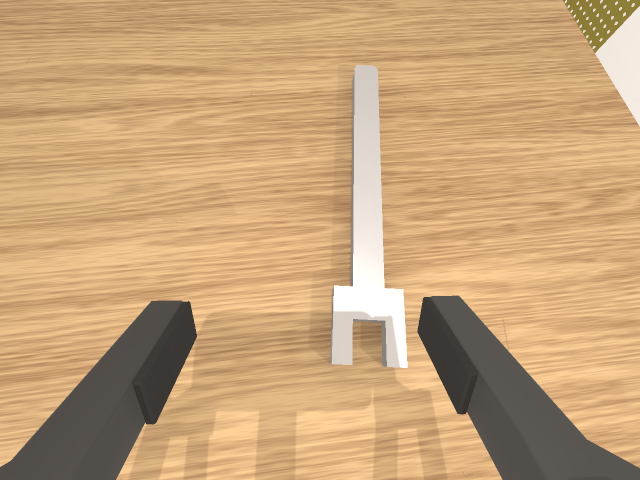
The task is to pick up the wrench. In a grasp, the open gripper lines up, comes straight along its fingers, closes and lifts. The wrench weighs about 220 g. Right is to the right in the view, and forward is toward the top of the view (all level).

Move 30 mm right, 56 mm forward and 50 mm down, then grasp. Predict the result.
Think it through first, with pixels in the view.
Open fingertips: (310, 212) and (432, 211)
Their height above the table: 18 mm
Way in: clear.
Between the pads: nothing. They close 7 mm to the side of it.
Answer: The fingers miss it, and close on air.

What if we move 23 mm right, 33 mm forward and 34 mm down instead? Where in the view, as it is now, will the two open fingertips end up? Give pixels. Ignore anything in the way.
(293, 245) and (437, 243)

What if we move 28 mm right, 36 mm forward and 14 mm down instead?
(304, 219) and (471, 218)
